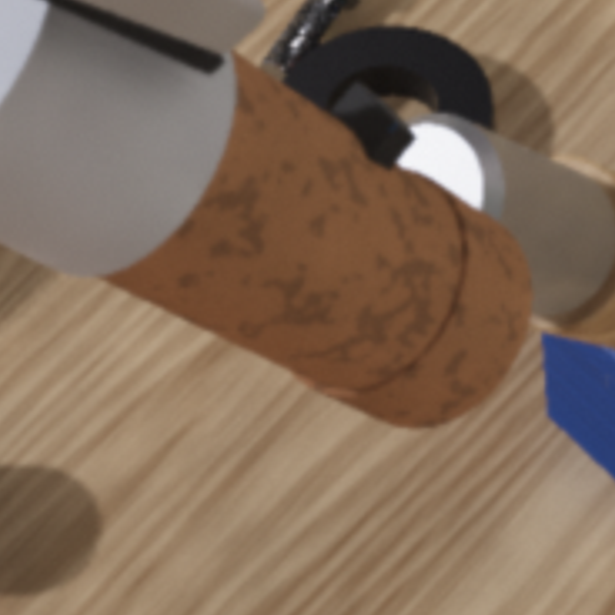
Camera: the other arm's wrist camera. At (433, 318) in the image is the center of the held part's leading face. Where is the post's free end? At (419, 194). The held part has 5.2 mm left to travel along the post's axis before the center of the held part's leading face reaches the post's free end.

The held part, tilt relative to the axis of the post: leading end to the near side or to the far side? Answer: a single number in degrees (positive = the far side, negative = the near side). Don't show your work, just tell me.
-8
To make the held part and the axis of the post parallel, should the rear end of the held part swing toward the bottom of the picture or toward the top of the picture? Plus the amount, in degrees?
down, 10 degrees
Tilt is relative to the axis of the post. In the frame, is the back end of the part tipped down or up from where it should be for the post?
up
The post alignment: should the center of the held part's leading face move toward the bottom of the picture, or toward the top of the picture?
up
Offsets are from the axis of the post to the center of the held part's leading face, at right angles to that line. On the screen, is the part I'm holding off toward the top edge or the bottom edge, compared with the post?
bottom
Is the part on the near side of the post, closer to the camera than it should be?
Yes
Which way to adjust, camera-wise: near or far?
Far.
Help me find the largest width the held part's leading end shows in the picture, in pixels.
230 px
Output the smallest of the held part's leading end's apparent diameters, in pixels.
178 px
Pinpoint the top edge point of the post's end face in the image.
(439, 127)
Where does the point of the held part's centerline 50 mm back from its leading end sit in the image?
(136, 146)
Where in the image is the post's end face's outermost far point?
(362, 179)
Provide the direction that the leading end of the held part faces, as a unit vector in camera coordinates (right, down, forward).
[0.53, 0.39, 0.75]
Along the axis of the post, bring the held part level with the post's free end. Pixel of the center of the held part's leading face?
(456, 323)
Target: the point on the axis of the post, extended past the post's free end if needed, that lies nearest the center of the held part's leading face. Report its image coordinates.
(396, 187)
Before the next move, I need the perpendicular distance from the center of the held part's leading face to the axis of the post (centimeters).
1.7 cm
